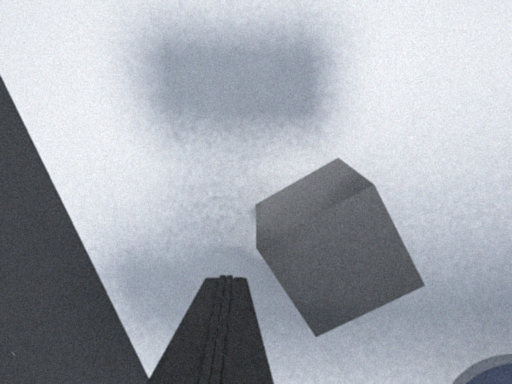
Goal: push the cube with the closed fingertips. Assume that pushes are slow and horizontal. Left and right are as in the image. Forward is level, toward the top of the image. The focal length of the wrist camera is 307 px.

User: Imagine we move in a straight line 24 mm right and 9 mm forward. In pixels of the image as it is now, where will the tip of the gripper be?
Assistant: (297, 266)

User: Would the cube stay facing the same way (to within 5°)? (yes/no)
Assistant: yes

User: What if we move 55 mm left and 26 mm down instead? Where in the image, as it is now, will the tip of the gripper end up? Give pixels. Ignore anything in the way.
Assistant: (103, 252)
